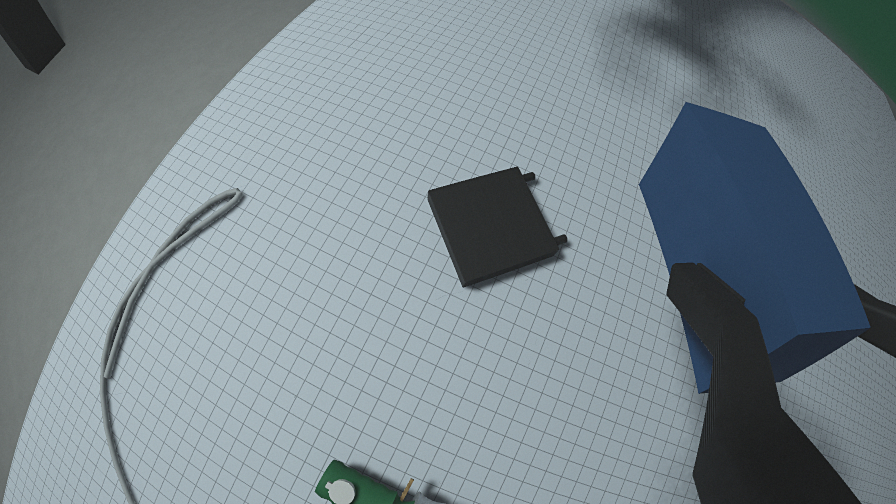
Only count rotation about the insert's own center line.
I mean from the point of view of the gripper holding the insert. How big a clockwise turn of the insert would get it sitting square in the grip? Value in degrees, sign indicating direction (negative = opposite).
-8.1
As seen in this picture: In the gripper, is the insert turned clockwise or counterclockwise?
Clockwise
